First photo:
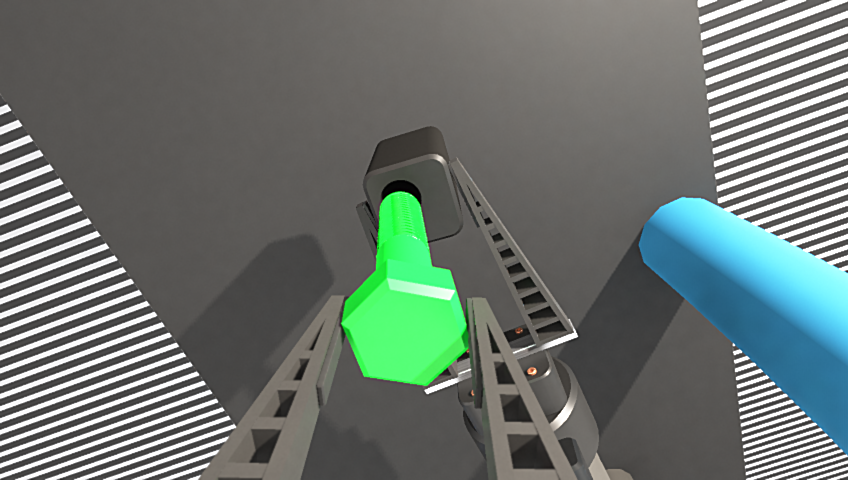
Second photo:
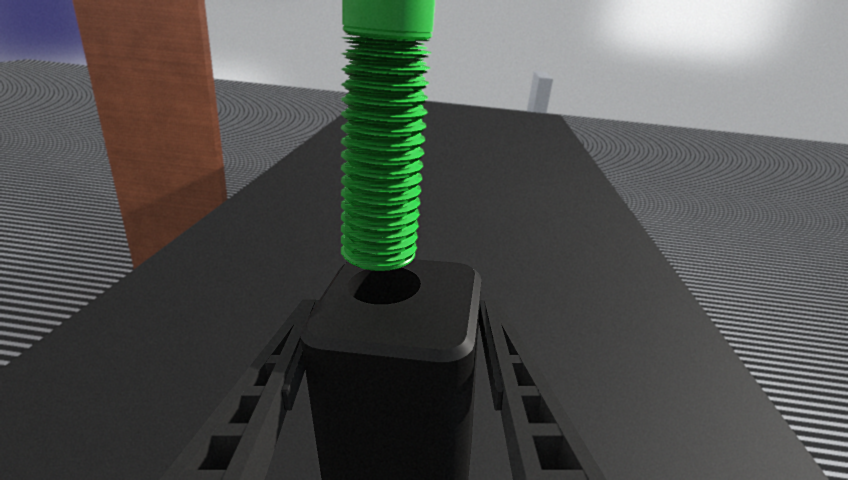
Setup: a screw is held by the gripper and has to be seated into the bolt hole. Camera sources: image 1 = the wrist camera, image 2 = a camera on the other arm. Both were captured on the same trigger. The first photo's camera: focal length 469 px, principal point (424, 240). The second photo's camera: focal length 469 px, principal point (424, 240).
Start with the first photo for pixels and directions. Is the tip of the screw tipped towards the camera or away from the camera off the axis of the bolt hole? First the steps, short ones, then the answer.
If it were straight, the screw would be seen about 21° from end-on
It's seen about 19° from end-on
Its back end leans 21 - 19 = 2° towards the camera, so its tip points away from the camera
So: away

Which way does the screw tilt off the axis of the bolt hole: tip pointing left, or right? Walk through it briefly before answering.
Tip at (400, 211)
50 mm back along its center line: (402, 254)
If it were straight, that would be at (393, 259)
The difference has a component of 8.2 px right
At about 2.67 px/mm, that's 8.2 / 2.67 = 3.1 mm
Its back end leans asin(3.1 / 50) = 4° that way, so its tip points left
So: left

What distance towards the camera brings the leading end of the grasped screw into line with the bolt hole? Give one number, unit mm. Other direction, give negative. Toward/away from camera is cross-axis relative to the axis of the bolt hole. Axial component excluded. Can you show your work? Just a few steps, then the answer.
The first photo: tip at (400, 211), bolt hole at (401, 199)
The second photo: tip at (378, 253), bolt hole at (384, 283)
Let g be the gap along the axis, d the offset away from the first photo's camera, and s the offset to the right in the first photo
s ≈ 0.3 mm
In the first photo it looks 5.5 mm out along the axis: 0.34 g + 0.94 d = 5.5
In the second photo it looks 8.0 mm out along the axis: 0.85 g - 0.4 d - 0.34 s = 8.0
Solving: g = 10.5 mm, d = 2.1 mm
So: 2.1
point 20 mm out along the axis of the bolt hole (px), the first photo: (399, 214)
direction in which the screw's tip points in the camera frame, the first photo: [-0.07, -0.38, 0.92]
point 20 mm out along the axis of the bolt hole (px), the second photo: (381, 218)
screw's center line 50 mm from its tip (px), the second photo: (386, 51)
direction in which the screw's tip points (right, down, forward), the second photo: [-0.08, 0.90, 0.43]
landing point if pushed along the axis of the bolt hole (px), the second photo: (380, 287)
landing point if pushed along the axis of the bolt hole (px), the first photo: (401, 203)

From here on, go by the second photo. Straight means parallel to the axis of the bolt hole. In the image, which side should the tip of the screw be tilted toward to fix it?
Right

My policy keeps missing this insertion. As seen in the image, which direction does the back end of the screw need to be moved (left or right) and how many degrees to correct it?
Left, 5 degrees
